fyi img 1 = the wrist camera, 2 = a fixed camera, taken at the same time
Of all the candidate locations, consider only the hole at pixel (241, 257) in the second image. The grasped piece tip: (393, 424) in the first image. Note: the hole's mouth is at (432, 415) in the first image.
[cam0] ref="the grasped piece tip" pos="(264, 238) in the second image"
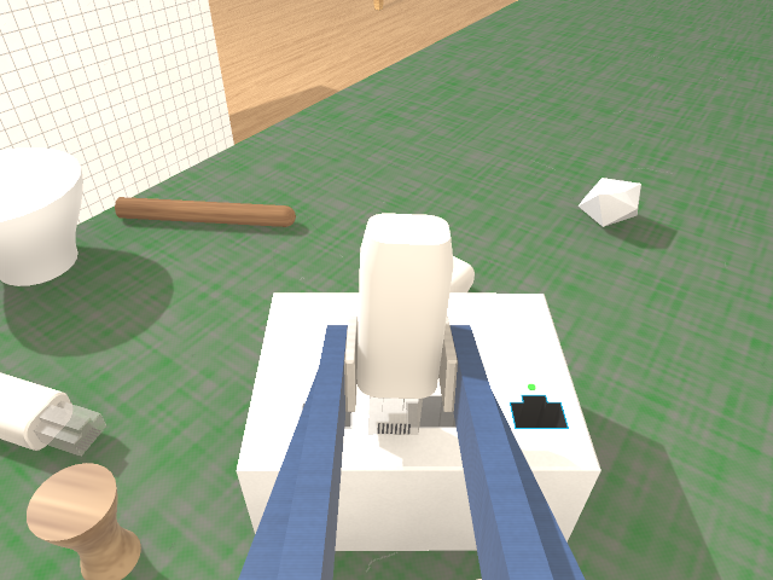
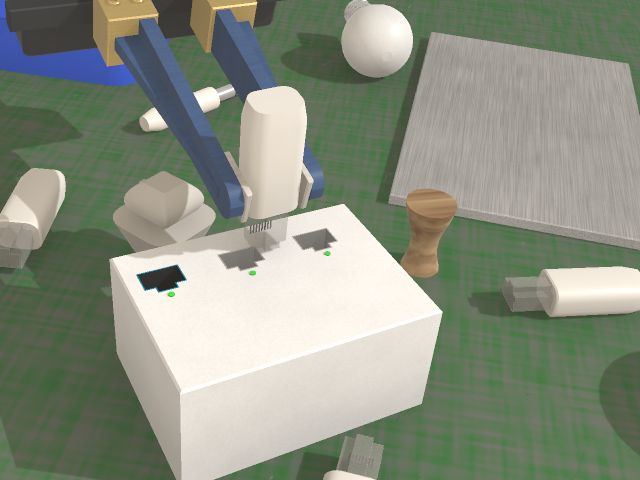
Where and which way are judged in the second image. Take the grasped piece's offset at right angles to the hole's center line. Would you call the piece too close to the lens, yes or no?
No

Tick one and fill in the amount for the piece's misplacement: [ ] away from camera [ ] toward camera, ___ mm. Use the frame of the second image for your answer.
Away from camera, 7.9 mm

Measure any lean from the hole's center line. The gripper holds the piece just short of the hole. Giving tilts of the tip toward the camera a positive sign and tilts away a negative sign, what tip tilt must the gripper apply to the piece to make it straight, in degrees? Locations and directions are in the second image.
+6°

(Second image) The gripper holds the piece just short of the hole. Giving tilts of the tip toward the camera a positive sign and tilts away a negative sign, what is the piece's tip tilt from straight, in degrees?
-6°

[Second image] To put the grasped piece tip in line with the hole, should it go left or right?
Left
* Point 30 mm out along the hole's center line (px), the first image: (441, 327)
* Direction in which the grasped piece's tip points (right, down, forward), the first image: [-0.05, 0.82, 0.58]
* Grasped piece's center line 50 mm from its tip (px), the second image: (275, 107)
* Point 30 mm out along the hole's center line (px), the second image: (244, 175)
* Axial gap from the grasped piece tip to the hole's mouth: 1.7 mm
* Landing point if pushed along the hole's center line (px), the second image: (264, 243)
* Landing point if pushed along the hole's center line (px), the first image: (393, 428)

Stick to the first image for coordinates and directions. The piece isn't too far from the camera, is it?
No, it isn't.

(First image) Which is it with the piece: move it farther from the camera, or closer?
Move it farther from the camera, 4.9 mm.
